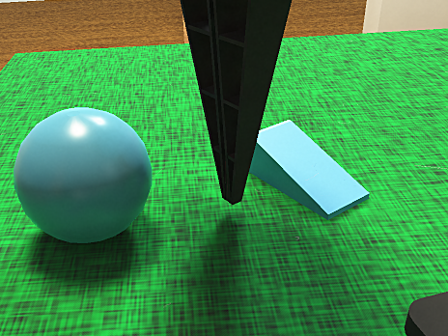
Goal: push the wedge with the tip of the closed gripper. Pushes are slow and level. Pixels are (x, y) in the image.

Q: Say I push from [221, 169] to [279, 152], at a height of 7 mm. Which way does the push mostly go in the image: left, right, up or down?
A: right

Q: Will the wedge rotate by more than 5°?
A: Yes
